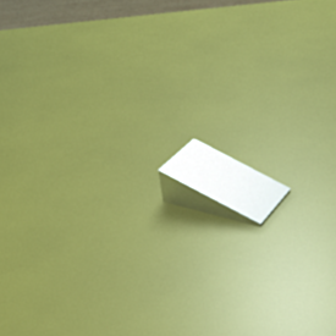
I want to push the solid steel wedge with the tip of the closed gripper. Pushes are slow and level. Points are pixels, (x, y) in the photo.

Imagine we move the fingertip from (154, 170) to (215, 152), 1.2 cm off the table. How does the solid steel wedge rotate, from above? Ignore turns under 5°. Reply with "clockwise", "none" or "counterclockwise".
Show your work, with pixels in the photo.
In the photo, it goes mostly right.
The center of mass is at (213, 183).
The push's line passes above the center of mass.
Pushing right, above the center of mass, turns it clockwise.
Answer: clockwise
